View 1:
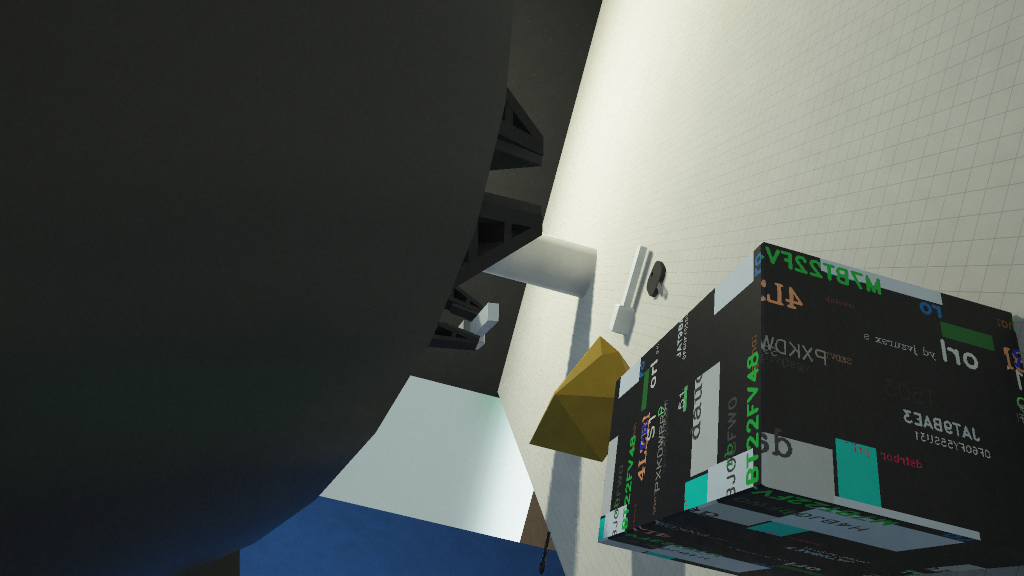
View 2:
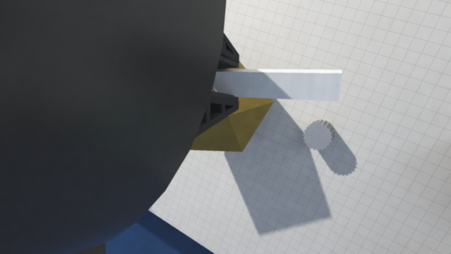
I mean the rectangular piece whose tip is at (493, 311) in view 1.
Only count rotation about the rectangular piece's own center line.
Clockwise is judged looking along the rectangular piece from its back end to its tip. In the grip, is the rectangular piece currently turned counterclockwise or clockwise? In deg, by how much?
Clockwise, 20.1°
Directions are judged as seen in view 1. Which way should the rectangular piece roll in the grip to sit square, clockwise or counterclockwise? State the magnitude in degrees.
Clockwise, 20.1°
